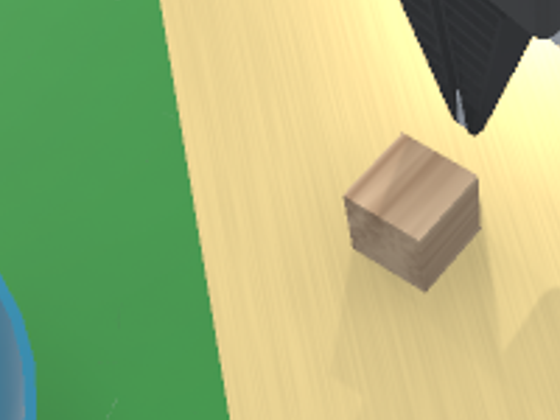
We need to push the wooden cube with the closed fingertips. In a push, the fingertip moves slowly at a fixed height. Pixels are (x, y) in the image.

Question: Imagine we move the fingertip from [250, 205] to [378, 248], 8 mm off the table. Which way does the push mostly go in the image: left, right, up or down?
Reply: right

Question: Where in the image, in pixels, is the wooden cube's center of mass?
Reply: [413, 212]

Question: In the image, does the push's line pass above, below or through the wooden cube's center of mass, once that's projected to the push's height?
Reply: Below it

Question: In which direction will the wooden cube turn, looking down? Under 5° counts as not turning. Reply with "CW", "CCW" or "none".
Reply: CCW
